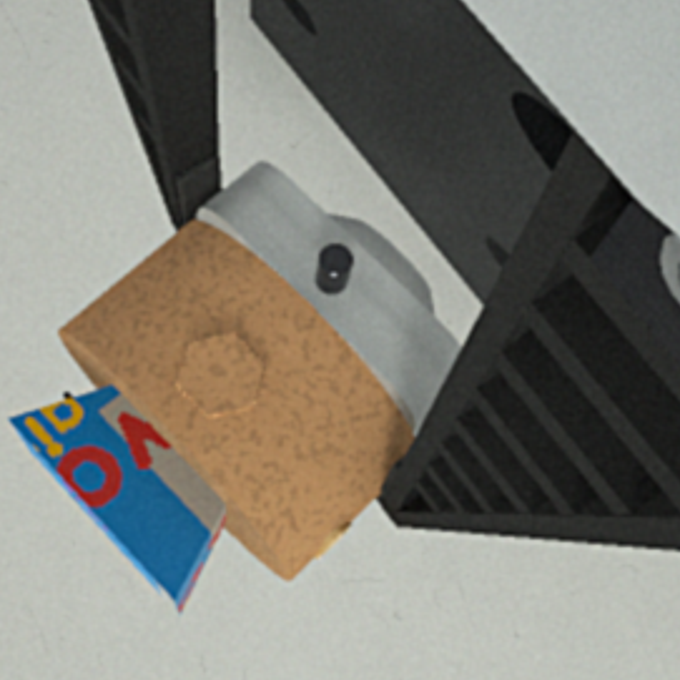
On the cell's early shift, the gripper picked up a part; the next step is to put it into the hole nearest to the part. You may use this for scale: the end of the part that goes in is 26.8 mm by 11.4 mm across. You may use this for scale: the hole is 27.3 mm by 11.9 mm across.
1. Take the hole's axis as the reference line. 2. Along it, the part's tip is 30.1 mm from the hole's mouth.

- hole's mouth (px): (571, 163)
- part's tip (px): (392, 256)
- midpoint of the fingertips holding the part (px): (297, 358)
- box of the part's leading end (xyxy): [354, 218, 430, 293]
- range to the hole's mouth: 16.5 cm
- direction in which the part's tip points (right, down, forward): [0.71, -0.64, 0.28]
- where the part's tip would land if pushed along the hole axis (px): (557, 146)
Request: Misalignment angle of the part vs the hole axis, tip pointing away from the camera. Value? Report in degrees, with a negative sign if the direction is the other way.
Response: 2.4
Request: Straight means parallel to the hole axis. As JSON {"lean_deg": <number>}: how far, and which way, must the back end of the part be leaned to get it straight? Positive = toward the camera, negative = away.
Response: {"lean_deg": -2.4}
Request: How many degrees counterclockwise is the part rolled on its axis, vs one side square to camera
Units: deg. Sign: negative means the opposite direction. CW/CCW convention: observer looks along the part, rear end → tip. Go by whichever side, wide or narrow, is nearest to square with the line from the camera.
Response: 11.8
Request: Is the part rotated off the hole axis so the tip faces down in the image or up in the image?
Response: up
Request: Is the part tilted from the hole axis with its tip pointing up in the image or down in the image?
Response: up
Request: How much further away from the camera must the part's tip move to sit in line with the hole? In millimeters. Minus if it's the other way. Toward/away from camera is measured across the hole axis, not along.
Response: -0.7
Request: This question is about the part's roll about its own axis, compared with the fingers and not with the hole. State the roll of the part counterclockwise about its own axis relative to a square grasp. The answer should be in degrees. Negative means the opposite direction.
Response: 0.0
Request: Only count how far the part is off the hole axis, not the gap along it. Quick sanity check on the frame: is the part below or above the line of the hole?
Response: Above
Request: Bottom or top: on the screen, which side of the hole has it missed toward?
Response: top
